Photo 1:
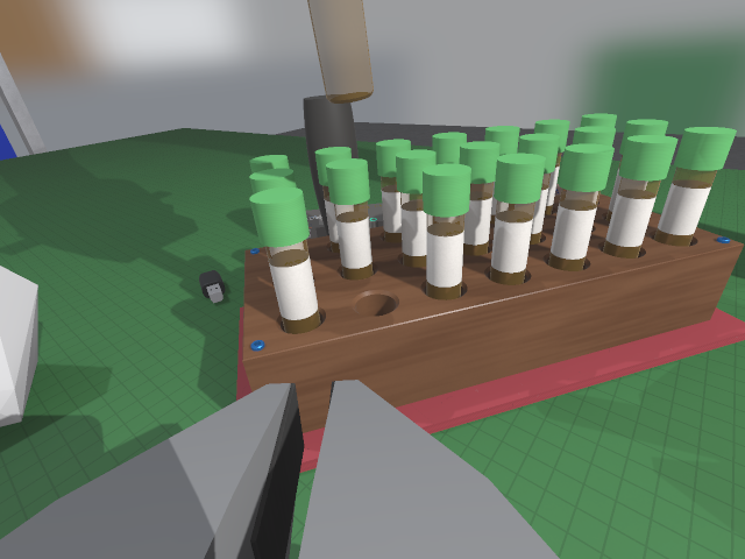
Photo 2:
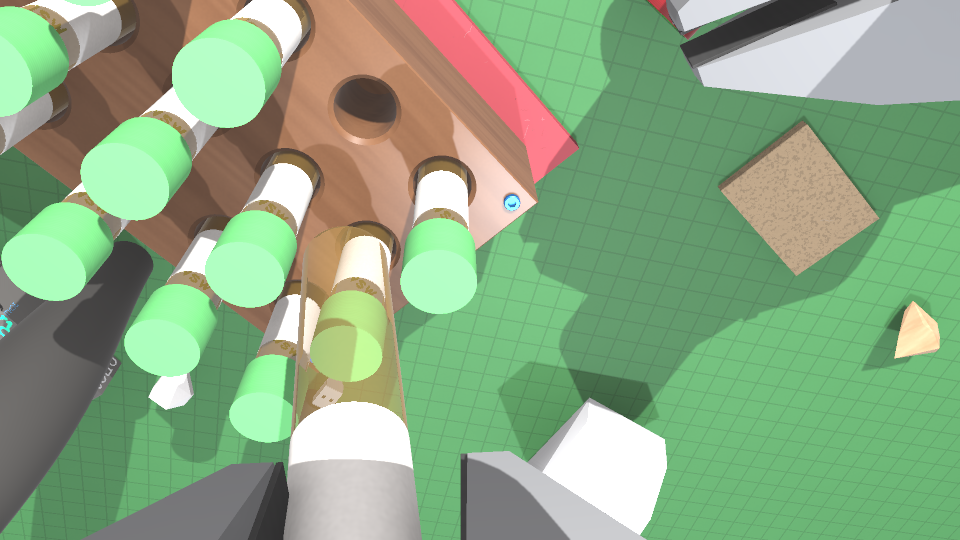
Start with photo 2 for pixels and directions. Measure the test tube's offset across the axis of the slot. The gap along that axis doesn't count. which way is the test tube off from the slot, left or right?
right
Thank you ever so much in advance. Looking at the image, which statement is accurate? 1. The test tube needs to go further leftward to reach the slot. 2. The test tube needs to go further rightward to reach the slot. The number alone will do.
1
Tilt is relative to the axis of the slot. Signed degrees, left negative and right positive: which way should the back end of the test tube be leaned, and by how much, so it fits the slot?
-8°
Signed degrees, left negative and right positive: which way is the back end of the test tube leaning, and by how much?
+8°
